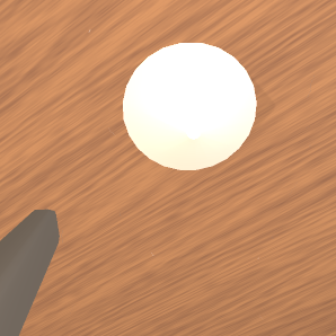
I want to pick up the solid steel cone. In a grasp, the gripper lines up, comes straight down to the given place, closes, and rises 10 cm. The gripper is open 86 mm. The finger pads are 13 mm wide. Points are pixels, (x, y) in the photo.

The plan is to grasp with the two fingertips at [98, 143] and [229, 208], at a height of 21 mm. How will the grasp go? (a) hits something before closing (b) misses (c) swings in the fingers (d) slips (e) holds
b
